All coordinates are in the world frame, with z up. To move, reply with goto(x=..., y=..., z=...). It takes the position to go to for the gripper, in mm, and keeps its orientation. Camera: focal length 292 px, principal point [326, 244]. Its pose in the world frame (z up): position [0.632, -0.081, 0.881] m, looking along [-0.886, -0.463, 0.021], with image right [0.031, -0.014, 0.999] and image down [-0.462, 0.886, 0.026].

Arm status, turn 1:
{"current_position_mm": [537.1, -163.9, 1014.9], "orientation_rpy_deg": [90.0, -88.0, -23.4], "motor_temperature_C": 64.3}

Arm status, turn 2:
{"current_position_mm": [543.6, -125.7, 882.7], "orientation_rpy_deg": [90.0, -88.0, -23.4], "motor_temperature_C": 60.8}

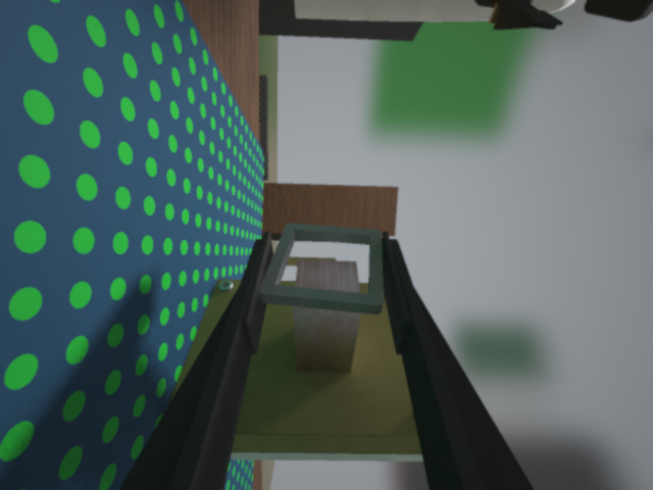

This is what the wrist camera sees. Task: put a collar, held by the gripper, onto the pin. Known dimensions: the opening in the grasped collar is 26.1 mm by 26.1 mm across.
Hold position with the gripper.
goto(x=543.6, y=-125.7, z=882.7)
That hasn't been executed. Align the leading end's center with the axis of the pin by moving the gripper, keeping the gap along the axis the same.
goto(x=545.4, y=-121.5, z=882.8)
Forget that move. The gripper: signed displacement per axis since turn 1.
[6.5, 38.2, -132.2]
